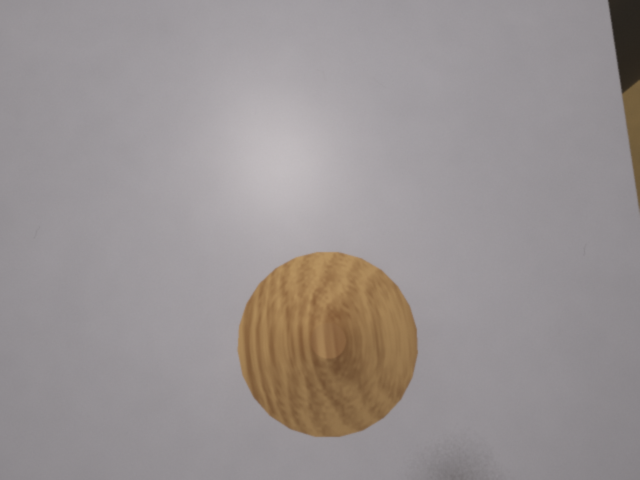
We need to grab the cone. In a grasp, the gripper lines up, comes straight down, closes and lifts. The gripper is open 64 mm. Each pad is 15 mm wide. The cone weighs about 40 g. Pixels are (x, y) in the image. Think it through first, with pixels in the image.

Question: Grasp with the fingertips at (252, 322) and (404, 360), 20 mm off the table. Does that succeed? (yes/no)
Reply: Way in: clear.
The fingers overlap it by 12 mm from their tips.
They meet a corner or a slope.
That's too steep for friction to hold.
Answer: no
